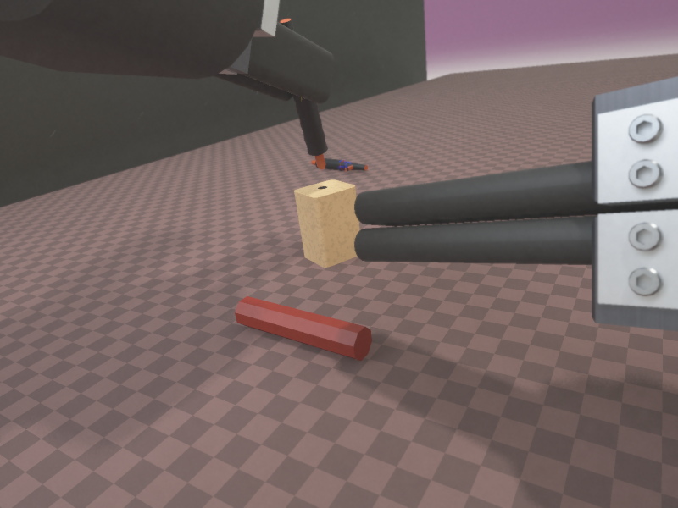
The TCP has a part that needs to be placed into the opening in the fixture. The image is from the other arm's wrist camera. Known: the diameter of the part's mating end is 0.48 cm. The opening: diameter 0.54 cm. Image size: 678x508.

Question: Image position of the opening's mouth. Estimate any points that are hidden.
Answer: x=322, y=187
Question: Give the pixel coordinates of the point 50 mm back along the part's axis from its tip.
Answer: x=299, y=79
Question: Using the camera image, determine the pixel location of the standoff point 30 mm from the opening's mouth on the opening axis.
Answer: x=315, y=133
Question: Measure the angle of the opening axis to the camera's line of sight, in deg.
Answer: 75.2°
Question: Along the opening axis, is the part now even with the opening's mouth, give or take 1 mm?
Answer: No
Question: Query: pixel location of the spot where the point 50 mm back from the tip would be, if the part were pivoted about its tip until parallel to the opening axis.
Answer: x=309, y=71
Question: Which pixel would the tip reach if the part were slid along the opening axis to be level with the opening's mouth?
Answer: x=324, y=188
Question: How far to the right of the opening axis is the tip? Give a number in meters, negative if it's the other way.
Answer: 0.0012
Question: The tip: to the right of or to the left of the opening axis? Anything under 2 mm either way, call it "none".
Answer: none
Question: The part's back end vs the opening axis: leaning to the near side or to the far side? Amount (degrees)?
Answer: Near side, 16.9°
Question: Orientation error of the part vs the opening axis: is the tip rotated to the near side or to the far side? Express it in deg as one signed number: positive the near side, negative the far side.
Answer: -16.9
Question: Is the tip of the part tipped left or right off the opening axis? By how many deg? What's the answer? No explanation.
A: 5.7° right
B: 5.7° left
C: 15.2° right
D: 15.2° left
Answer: A
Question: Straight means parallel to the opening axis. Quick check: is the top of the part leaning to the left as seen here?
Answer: Yes.
